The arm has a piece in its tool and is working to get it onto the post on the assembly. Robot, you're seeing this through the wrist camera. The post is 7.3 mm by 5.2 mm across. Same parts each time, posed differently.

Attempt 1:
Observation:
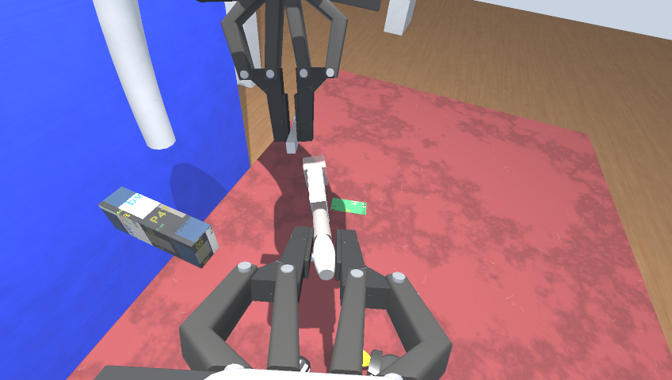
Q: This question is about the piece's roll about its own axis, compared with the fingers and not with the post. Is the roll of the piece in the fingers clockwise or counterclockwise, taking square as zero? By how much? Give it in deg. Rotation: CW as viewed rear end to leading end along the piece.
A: 8 degrees counterclockwise
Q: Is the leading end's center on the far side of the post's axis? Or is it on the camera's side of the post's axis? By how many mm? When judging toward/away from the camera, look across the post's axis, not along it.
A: 3 mm to the far side
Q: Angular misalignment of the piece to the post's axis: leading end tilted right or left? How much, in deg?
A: 11 degrees left
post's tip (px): (290, 148)
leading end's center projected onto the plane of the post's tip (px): (315, 159)

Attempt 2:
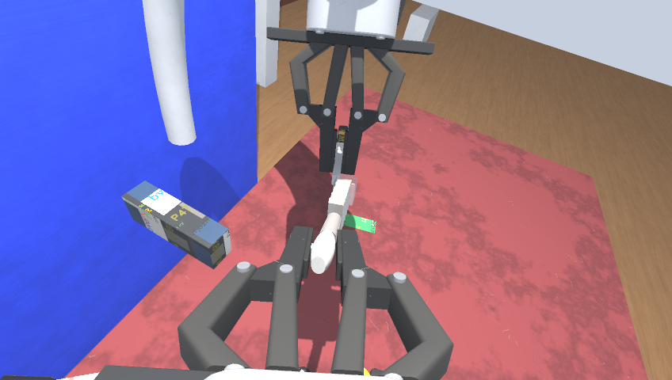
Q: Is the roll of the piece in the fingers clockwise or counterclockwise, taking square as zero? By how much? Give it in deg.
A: 0 degrees
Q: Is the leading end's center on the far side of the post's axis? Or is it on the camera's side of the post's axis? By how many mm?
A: 2 mm to the camera's side
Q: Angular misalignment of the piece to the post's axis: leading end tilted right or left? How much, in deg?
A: 7 degrees right
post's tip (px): (335, 180)
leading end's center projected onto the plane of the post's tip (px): (346, 178)

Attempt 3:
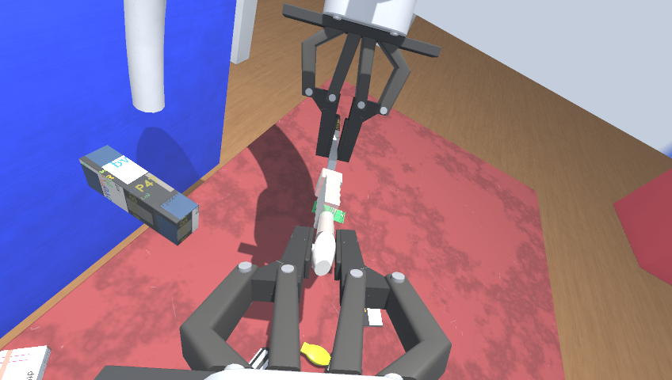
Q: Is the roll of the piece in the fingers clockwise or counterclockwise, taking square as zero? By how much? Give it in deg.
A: 15 degrees clockwise
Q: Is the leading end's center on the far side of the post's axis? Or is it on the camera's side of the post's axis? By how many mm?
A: 1 mm to the far side
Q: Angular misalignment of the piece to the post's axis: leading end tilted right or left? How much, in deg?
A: 0 degrees
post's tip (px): (331, 165)
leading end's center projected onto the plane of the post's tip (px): (330, 165)

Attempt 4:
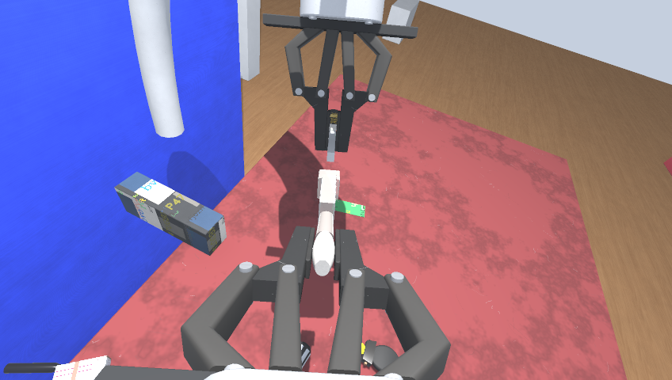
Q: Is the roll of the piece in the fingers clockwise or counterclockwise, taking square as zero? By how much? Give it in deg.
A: 0 degrees
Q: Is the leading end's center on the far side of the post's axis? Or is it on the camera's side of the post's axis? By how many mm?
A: 0 mm
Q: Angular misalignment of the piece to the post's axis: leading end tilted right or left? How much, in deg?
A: 0 degrees
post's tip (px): (330, 157)
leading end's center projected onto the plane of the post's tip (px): (330, 157)

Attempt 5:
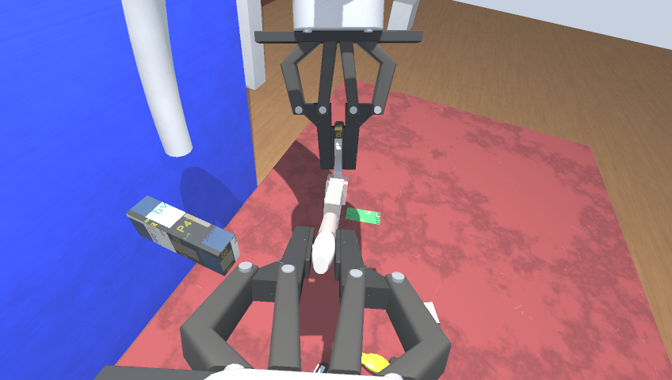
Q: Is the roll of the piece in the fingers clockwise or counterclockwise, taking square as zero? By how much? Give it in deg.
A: 0 degrees
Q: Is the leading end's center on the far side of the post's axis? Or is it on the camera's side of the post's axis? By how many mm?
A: 0 mm
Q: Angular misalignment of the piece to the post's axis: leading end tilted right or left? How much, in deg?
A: 5 degrees right
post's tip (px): (337, 176)
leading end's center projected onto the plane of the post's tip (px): (337, 176)

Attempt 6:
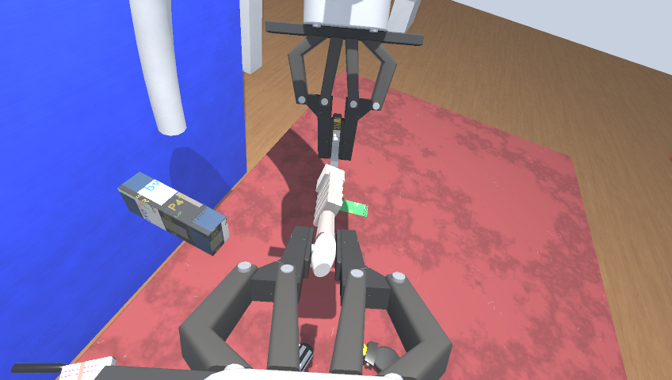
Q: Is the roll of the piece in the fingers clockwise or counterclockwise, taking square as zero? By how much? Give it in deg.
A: 20 degrees clockwise
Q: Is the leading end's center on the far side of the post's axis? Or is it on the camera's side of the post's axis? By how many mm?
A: 7 mm to the camera's side
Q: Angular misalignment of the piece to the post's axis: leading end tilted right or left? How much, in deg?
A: 1 degree right
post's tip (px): (334, 165)
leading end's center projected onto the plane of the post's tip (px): (332, 156)

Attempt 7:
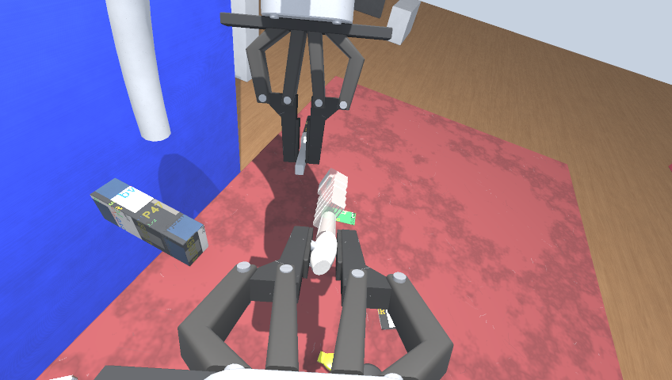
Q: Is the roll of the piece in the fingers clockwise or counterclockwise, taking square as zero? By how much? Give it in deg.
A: 27 degrees clockwise
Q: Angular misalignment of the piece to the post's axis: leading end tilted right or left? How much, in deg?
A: 2 degrees right
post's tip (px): (299, 170)
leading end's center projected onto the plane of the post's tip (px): (334, 174)

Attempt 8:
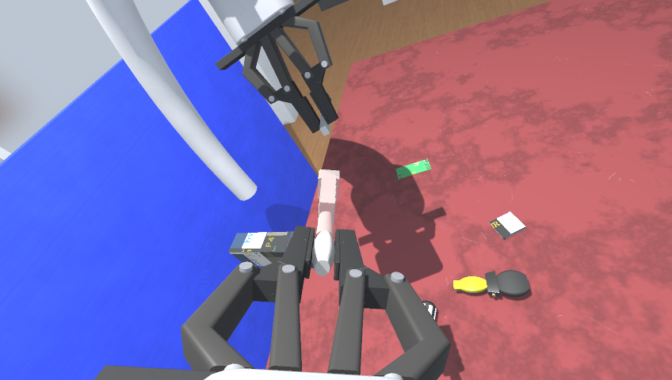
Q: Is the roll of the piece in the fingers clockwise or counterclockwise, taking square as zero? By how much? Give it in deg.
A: 0 degrees
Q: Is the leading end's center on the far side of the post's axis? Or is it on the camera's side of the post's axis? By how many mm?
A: 6 mm to the far side
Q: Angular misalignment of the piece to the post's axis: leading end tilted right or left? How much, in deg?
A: 2 degrees right
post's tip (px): (324, 130)
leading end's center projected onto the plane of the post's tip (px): (329, 137)
